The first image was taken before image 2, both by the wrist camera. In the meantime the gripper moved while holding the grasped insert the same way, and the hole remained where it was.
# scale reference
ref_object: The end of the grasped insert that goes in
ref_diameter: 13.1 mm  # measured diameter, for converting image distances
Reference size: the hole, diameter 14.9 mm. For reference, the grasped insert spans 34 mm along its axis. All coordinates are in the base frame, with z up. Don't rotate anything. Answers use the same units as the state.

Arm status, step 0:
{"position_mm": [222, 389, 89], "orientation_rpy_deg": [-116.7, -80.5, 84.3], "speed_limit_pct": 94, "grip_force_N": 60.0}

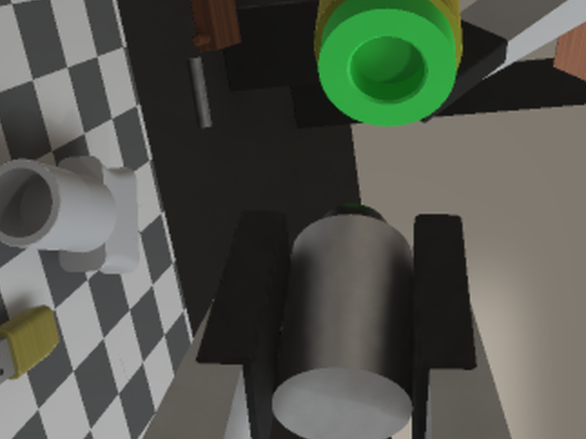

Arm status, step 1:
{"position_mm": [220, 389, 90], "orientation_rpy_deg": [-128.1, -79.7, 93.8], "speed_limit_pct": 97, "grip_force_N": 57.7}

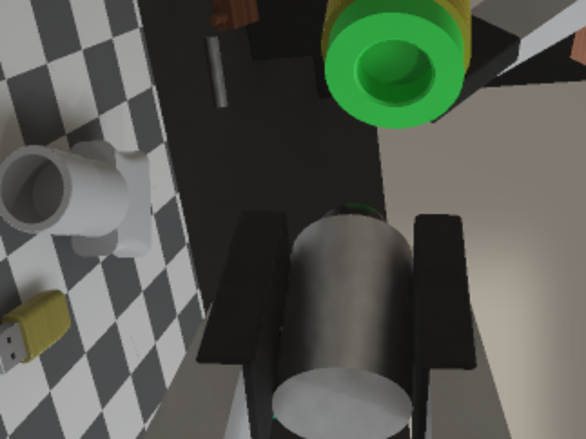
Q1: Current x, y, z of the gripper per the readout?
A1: [220, 389, 90]
